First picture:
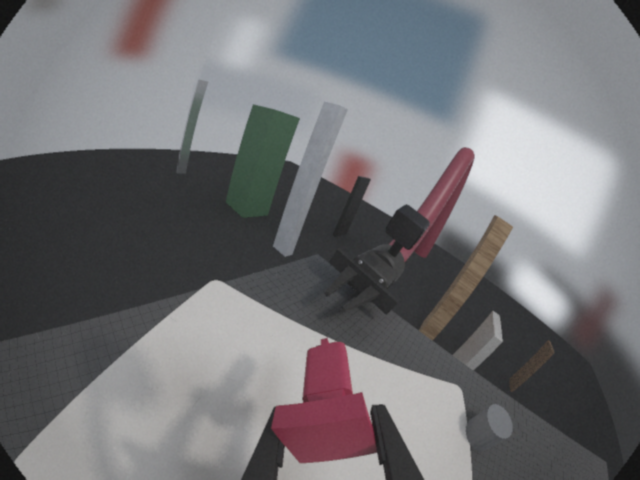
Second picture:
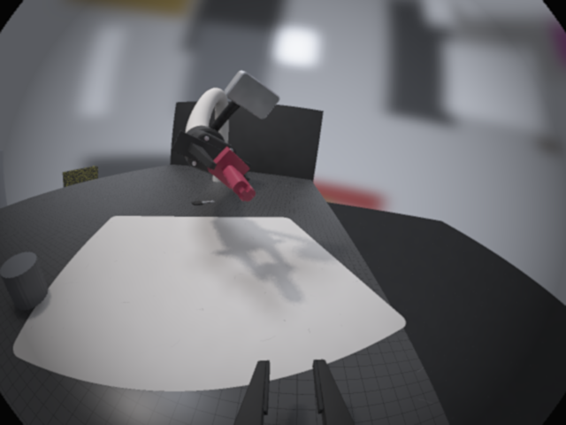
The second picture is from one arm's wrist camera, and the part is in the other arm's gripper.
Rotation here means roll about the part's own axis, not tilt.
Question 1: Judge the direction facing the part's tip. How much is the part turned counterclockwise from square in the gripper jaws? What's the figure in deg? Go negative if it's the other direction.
-15.7
